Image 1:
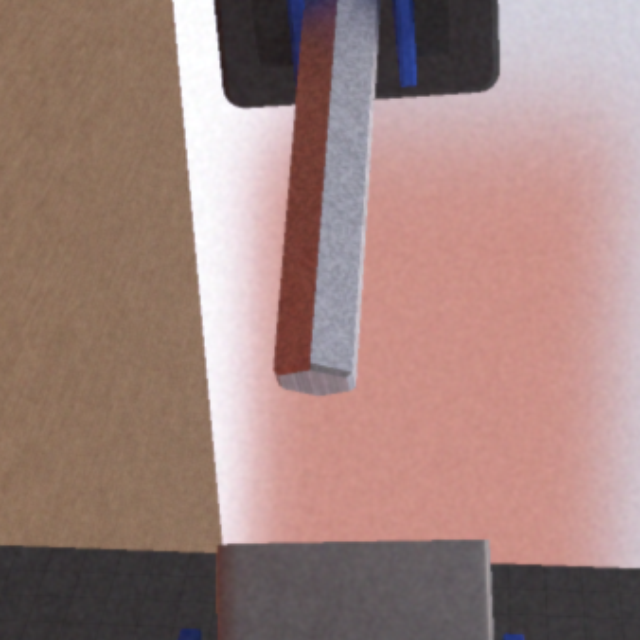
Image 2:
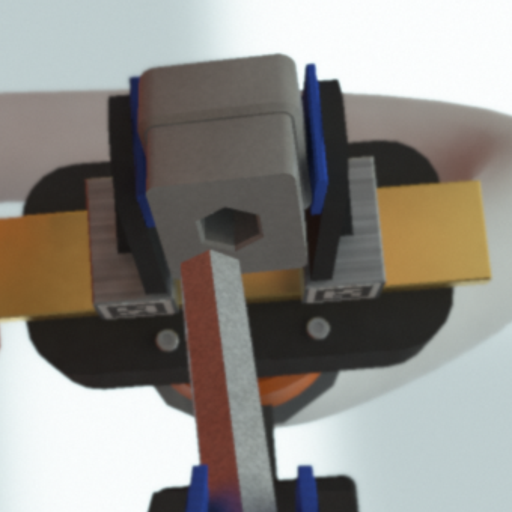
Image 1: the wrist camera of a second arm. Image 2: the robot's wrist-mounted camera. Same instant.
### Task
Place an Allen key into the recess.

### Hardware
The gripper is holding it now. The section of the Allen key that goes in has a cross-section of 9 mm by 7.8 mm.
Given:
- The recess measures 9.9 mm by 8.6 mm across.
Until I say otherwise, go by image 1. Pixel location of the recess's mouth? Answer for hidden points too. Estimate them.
(343, 552)
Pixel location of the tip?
(314, 383)
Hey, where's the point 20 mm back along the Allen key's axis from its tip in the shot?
(328, 199)
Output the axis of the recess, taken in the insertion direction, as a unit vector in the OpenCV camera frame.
[0.02, 0.98, -0.18]
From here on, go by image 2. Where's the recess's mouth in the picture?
(230, 229)
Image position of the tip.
(209, 270)
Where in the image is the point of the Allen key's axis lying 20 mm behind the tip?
(223, 385)
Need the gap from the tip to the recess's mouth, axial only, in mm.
17.5
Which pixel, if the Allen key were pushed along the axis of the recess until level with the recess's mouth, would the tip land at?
(207, 171)
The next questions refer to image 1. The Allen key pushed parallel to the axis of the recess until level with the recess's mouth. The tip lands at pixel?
(318, 562)
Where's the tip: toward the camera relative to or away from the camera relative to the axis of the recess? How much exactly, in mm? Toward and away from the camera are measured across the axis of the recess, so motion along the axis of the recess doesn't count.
13.7 mm away
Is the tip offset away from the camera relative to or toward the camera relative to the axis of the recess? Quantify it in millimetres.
13.7 mm away
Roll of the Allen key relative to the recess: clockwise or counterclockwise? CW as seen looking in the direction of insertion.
Clockwise
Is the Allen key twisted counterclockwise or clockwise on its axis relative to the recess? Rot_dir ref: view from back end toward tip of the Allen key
Clockwise
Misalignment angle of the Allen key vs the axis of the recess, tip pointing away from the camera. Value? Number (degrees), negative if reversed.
-9
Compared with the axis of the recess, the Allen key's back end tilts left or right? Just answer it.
Right
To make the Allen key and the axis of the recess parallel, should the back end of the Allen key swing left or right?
Left
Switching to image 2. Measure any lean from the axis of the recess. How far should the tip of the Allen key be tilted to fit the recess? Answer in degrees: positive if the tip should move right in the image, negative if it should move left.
+5°
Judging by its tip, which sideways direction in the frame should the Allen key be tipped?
Right
